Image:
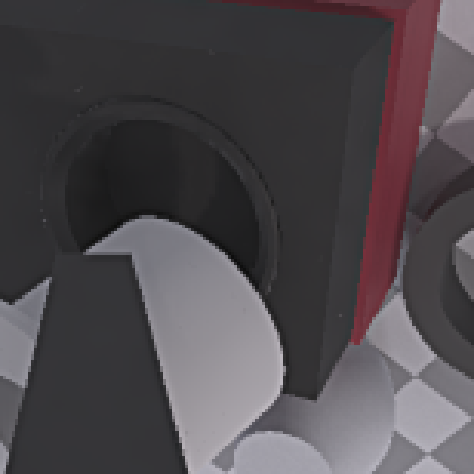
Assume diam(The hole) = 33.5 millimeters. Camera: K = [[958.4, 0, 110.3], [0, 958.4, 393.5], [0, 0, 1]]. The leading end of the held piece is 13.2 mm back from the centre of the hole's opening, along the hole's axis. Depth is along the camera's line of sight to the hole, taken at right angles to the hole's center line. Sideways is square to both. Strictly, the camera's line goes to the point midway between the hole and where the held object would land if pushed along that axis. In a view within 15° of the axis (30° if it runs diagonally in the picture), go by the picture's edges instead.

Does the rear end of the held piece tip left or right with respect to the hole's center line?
Left
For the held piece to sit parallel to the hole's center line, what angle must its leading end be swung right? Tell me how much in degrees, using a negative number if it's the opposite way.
-9.8
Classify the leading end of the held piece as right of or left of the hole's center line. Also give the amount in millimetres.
13.2 mm right
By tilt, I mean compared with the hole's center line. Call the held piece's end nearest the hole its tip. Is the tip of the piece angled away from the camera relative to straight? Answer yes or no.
no
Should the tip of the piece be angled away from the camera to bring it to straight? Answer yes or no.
yes
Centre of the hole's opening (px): (152, 229)
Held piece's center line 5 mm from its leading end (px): (167, 339)
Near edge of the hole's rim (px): (211, 155)
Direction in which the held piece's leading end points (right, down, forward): [0.70, -0.57, 0.43]
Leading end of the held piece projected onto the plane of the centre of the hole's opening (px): (226, 275)
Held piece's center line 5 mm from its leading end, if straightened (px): (176, 338)
